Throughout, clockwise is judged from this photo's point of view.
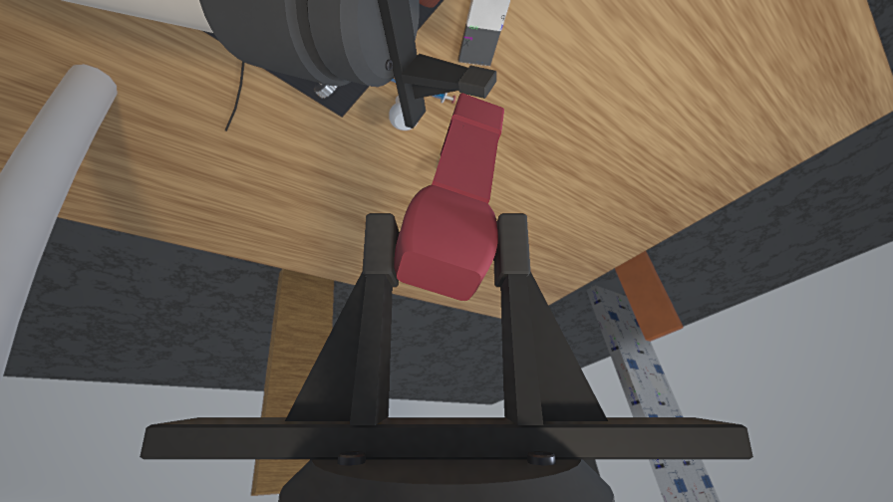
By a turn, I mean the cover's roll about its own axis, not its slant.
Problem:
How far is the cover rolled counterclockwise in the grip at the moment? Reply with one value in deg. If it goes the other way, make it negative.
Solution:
-16
